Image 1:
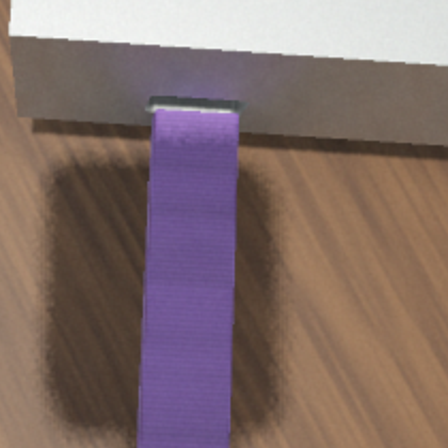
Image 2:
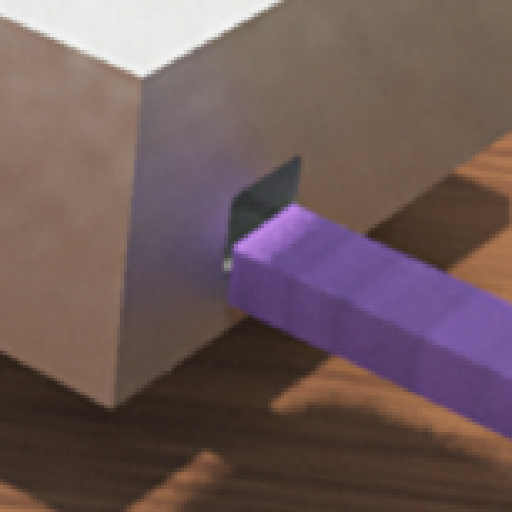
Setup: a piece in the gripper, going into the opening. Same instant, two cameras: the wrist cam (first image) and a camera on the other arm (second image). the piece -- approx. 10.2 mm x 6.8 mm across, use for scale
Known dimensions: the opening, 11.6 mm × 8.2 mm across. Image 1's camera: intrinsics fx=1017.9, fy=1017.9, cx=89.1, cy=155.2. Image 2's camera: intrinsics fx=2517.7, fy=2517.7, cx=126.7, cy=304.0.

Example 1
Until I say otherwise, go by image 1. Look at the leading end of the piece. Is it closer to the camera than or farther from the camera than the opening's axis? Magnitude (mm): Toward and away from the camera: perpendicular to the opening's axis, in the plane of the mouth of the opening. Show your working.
Image 1: tip at (194, 117), opening at (195, 106)
Image 2: tip at (262, 254), opening at (262, 212)
Let g be the gap along the axis, d the offset away from image 1's camera, and s the offset to the right in image 1
s ≈ -0.1 mm
In image 1 it looks 1.4 mm out along the axis: 0.97 g + 0.25 d = 1.4
In image 2 it looks 3.6 mm across the axis (down is positive): 0.73 d - 0.69 s = 3.6
Solving: g = 0.2 mm, d = 4.8 mm
Answer: 4.8 mm farther
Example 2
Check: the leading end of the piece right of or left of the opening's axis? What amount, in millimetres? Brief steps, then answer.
Tip at (194, 117), opening at (195, 106)
Gap along the axis ≈ 0.1 mm
Pushed straight in, it lands at (194, 116)
Its miss has a component of 1.0 px left
Scale that way ≈ 8.31 px/mm
Offset = 1.0 / 8.31 = 0.1 mm
Answer: 0.1 mm left
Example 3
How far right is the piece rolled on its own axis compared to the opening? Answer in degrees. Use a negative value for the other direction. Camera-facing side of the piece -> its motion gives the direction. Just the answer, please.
-2
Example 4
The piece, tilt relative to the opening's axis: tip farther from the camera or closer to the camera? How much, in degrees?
0°
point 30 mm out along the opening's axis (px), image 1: (186, 364)
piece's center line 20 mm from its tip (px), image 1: (188, 280)
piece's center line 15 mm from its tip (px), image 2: (395, 316)
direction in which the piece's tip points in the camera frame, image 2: [-0.79, -0.39, 0.48]
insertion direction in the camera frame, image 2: [-0.79, -0.39, 0.48]
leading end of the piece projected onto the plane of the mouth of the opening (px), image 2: (260, 253)
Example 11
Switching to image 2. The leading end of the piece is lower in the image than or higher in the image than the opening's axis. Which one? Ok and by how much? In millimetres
3.6 mm lower
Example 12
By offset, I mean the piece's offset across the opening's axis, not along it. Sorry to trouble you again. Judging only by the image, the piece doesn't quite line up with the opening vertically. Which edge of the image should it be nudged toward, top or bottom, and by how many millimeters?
Top, 3.6 mm
